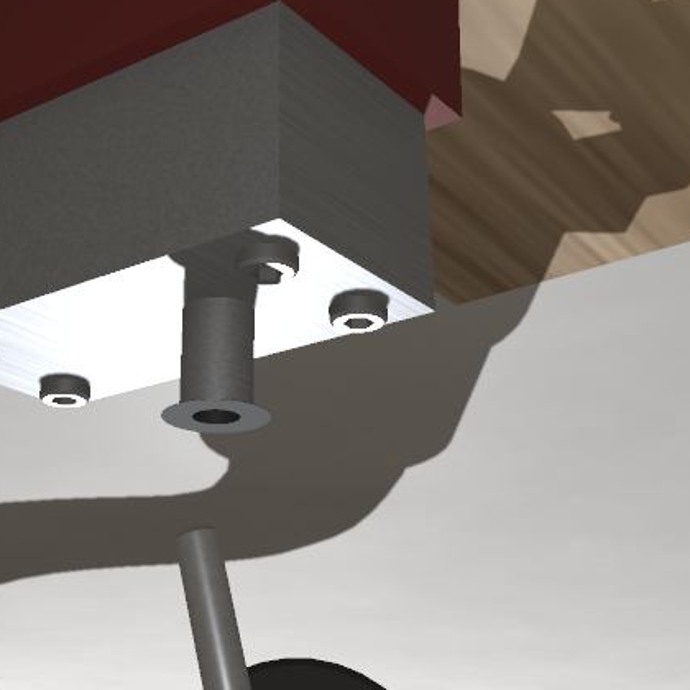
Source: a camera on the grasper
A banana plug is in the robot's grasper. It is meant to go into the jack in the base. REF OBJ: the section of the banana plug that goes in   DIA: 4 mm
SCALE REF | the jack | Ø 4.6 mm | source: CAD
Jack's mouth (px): (216, 416)
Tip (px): (195, 529)
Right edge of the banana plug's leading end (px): (210, 526)
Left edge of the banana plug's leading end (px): (179, 532)
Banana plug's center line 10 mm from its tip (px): (217, 641)
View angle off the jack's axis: 72°
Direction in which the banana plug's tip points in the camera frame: [-0.22, -0.87, 0.44]
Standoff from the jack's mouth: 11.0 mm
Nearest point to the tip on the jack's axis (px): (213, 533)
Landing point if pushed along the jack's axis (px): (198, 411)

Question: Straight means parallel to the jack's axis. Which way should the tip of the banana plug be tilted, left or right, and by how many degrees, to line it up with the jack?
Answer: Right, 13 degrees

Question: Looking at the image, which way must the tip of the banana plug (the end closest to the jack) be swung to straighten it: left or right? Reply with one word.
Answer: right

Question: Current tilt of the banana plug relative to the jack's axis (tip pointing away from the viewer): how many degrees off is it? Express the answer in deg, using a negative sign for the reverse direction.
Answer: 1

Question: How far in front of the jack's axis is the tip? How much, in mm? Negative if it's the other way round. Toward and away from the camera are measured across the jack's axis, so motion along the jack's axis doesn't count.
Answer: 1.3

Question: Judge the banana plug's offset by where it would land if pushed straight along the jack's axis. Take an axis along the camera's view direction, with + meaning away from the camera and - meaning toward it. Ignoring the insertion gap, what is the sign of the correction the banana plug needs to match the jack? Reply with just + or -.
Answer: +
